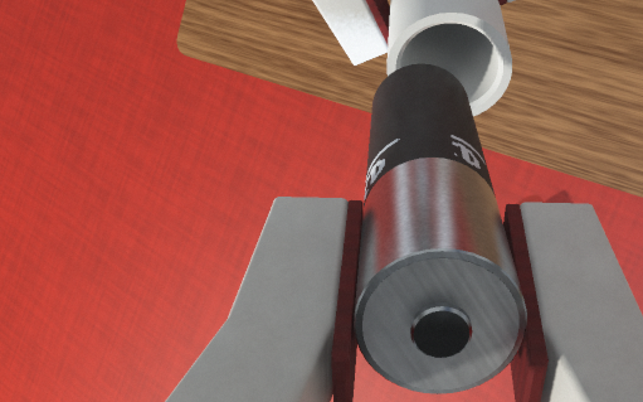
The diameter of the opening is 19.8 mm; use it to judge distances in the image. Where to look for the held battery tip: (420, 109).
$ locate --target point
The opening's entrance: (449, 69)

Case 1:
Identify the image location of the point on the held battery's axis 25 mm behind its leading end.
(425, 165)
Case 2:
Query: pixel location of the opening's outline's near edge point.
(447, 25)
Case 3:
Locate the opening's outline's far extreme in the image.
(451, 110)
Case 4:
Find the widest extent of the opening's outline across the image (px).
98 px
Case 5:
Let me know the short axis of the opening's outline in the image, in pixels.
84 px
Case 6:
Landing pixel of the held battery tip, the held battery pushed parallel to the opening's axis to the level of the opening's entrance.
(420, 75)
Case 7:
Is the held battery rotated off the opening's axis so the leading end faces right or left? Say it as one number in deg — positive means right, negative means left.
-2
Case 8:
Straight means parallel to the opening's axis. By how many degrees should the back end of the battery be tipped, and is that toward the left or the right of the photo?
2°, toward the left.
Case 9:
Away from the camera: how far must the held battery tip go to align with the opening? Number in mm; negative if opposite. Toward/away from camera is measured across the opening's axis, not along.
-1.1
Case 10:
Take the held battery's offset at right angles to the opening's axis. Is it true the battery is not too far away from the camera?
No
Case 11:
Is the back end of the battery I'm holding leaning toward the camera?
Yes.
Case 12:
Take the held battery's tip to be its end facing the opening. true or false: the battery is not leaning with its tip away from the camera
false
